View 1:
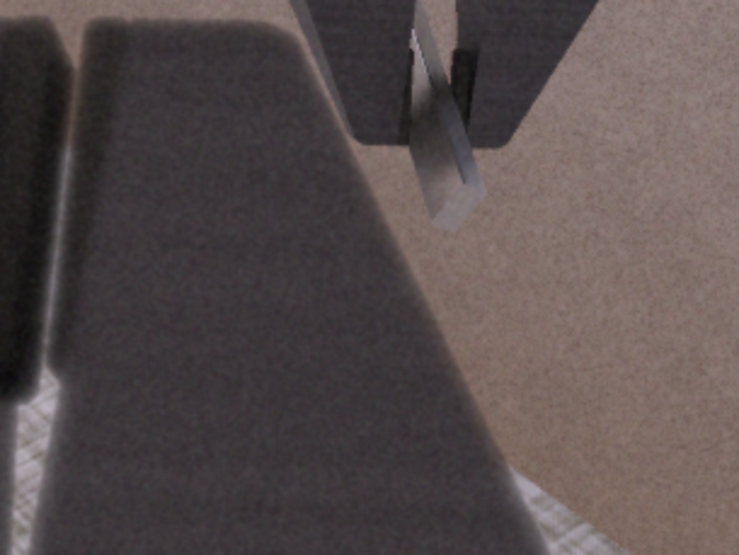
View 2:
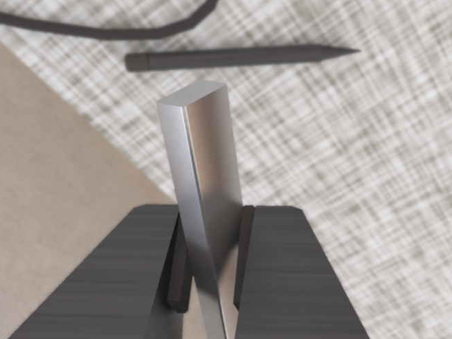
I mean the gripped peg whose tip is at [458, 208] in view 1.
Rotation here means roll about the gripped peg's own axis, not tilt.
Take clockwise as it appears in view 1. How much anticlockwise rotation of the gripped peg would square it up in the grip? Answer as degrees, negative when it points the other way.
25
